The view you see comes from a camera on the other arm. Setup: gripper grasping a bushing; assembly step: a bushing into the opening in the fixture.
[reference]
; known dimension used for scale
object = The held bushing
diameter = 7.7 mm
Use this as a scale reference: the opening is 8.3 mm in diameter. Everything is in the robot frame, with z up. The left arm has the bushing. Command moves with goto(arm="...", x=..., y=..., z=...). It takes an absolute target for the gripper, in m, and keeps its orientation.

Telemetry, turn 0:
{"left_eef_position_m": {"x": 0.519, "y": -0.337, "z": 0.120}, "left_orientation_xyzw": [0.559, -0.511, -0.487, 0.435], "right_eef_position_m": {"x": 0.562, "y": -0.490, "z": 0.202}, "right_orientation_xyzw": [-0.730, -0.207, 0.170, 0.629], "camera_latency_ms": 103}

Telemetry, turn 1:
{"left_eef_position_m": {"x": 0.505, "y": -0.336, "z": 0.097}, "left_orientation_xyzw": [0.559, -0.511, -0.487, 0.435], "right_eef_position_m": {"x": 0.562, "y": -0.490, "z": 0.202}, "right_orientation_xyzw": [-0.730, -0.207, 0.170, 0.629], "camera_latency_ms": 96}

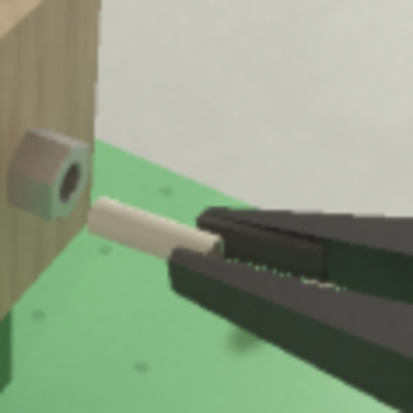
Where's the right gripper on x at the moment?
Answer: 0.562 m
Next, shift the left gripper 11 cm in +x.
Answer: goto(arm="left", x=0.615, y=-0.336, z=0.097)
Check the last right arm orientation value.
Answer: [-0.730, -0.207, 0.170, 0.629]
